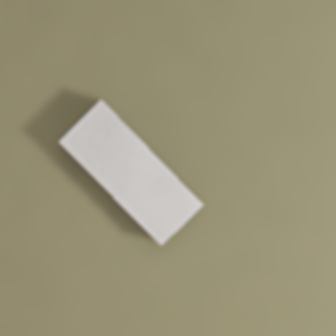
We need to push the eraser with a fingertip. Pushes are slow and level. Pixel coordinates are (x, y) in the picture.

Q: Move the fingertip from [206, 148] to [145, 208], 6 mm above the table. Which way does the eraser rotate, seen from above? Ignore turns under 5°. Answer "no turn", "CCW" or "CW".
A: CW
